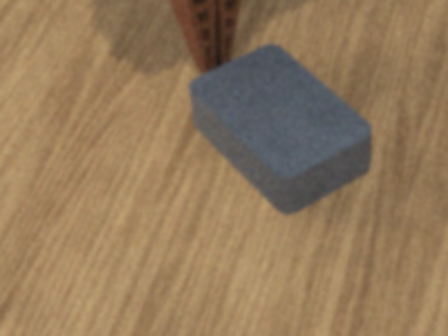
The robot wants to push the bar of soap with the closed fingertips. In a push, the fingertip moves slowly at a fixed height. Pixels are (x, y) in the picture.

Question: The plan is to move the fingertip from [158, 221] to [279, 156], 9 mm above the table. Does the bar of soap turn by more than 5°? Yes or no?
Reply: Yes
